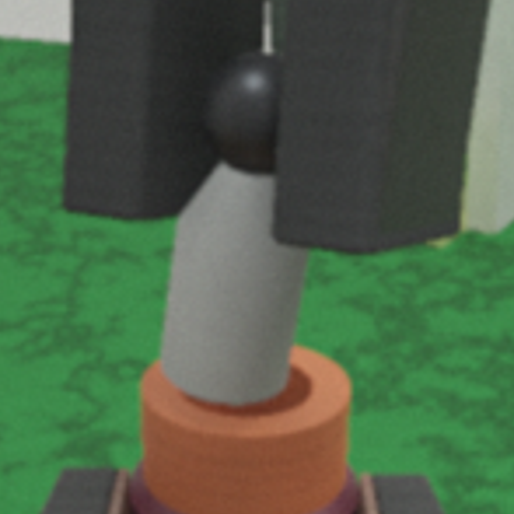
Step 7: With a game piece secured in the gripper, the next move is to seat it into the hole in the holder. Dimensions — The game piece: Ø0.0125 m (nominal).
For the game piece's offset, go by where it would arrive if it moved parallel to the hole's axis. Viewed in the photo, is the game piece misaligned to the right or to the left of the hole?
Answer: Left

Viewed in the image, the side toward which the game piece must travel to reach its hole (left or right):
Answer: Right

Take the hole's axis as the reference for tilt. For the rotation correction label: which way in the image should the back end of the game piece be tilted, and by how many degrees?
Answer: Left, 7°

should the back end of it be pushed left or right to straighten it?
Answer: left

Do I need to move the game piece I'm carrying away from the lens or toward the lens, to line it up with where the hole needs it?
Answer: I need to move it away from the lens.

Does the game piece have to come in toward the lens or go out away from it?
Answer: out

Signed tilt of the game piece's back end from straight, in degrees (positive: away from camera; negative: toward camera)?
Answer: -4°

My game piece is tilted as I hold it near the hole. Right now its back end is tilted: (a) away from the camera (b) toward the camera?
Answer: b

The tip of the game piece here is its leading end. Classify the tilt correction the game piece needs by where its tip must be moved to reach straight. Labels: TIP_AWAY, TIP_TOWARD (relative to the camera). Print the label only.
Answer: TIP_TOWARD
